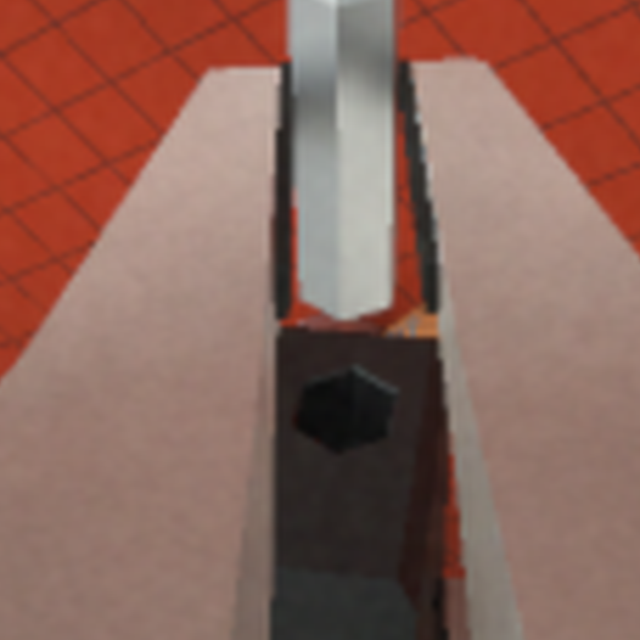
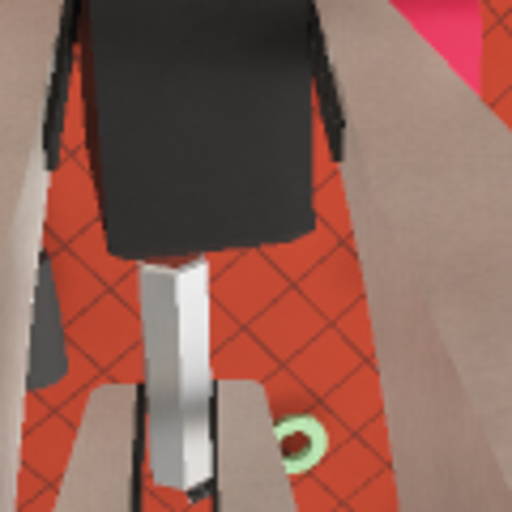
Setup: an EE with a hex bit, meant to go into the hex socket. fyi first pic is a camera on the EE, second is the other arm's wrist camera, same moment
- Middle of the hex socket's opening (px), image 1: (345, 409)
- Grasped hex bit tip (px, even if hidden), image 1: (348, 288)
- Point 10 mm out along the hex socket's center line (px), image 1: (343, 344)
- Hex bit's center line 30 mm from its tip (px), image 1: (345, 36)
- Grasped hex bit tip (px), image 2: (171, 253)
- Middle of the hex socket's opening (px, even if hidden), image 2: (170, 188)
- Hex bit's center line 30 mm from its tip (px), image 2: (179, 433)
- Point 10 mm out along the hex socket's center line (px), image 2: (174, 260)
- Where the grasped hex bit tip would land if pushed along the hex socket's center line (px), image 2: (166, 171)
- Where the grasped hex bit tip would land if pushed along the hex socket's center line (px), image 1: (351, 365)

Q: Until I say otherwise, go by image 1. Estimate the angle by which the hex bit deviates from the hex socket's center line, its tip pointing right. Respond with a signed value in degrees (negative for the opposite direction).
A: -1

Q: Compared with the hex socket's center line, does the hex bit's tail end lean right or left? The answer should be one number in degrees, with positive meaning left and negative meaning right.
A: -1

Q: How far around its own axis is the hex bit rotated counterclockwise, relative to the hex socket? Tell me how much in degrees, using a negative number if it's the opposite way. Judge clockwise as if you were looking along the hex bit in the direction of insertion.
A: 0

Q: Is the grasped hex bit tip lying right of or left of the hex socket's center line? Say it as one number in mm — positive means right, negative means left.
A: 0.7

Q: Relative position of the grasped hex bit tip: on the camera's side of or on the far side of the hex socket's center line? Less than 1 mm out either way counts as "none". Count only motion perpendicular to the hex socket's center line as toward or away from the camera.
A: Far side

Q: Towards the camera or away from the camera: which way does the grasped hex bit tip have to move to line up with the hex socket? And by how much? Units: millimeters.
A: Towards, 5.6 mm

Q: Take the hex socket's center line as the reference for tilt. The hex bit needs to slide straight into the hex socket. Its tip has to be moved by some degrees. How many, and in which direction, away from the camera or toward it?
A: 3 degrees, away from the camera.

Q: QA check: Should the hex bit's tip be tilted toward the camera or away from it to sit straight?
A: The tip should be tilted 3° away from the camera.

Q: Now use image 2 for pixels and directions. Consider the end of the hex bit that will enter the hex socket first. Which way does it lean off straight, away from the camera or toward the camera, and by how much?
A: Toward the camera, 3°

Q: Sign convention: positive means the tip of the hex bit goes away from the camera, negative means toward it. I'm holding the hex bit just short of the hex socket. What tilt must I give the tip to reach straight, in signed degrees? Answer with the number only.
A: 3
